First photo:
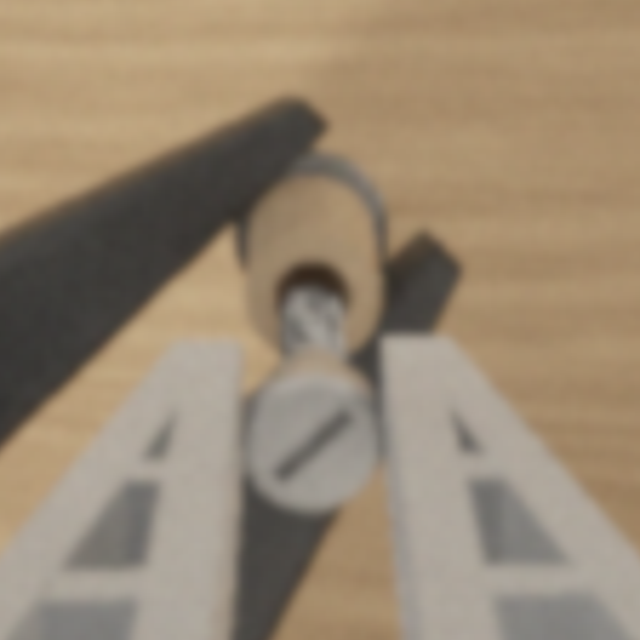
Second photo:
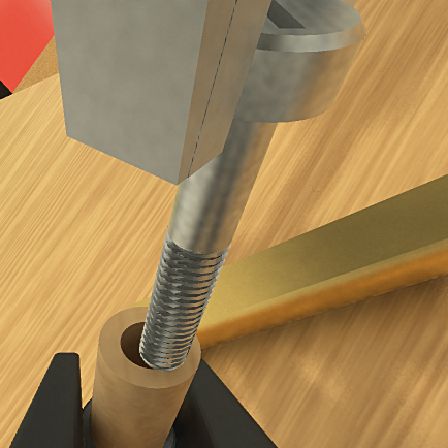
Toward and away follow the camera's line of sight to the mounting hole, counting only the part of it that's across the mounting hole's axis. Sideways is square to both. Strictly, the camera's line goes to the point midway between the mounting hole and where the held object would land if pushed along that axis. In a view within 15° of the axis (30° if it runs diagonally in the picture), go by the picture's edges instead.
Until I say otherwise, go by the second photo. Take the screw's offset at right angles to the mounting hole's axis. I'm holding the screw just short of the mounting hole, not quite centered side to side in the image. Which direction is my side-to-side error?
Rightward.

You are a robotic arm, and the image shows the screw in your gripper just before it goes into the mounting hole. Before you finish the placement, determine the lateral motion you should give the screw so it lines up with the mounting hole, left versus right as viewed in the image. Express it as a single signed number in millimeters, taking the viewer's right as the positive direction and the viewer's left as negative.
-1 mm

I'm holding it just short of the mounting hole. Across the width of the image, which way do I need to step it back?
To the left.

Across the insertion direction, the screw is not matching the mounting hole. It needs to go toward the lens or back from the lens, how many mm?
Back from the lens, 1 mm.

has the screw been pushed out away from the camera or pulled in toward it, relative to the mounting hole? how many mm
pulled in toward the camera, 1 mm
